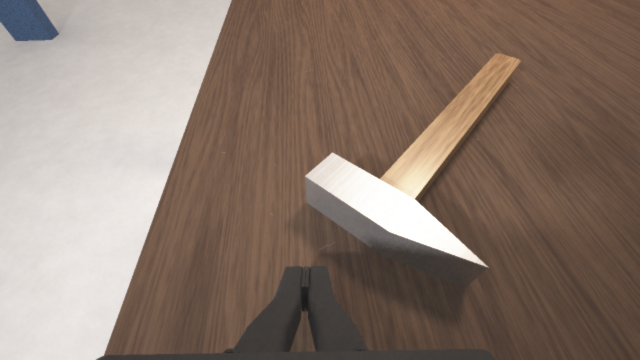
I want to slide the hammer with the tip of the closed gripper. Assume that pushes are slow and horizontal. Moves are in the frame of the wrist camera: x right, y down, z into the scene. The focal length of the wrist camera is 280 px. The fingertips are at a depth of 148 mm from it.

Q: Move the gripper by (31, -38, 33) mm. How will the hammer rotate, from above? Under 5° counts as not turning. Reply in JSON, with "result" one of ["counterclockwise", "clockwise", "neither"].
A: {"result": "clockwise"}
